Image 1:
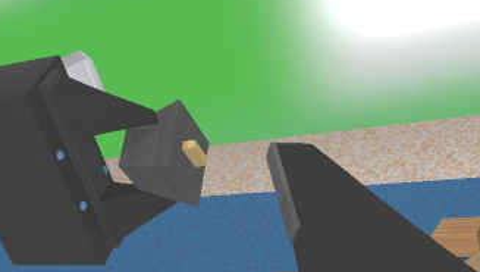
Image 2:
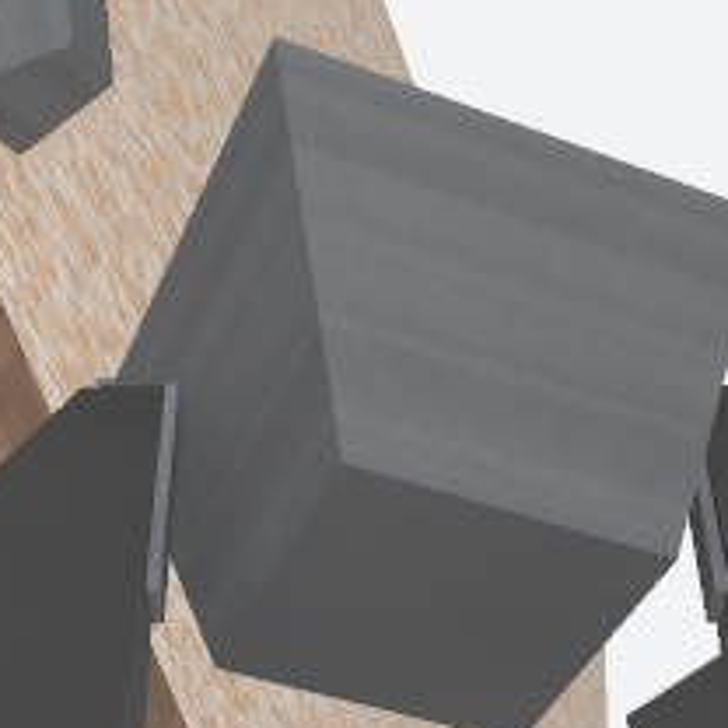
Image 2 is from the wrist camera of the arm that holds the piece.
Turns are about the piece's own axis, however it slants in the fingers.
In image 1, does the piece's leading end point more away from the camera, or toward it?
toward
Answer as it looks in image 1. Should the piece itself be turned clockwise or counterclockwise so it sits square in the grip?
clockwise
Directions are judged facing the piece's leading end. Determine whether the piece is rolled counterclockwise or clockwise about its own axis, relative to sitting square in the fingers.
counterclockwise
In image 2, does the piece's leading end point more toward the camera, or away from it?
away
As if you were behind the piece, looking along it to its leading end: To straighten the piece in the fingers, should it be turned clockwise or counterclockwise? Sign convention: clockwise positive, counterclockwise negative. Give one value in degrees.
-23
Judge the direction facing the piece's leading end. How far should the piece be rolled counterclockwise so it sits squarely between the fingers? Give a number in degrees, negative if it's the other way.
-23
